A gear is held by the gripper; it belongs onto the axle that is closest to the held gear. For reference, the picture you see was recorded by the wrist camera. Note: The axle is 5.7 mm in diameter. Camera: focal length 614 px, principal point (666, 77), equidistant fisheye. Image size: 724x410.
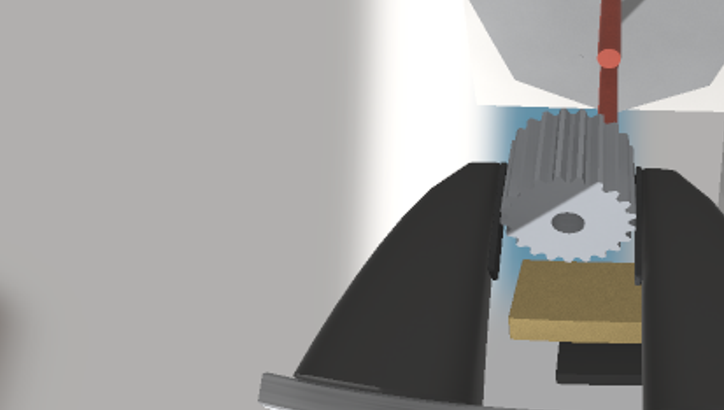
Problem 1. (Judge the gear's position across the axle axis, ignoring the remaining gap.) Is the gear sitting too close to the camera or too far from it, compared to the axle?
Too far

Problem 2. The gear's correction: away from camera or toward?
Toward the camera.

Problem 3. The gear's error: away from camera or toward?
Away from the camera.

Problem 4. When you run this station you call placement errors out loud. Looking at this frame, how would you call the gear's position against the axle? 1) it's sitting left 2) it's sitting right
1
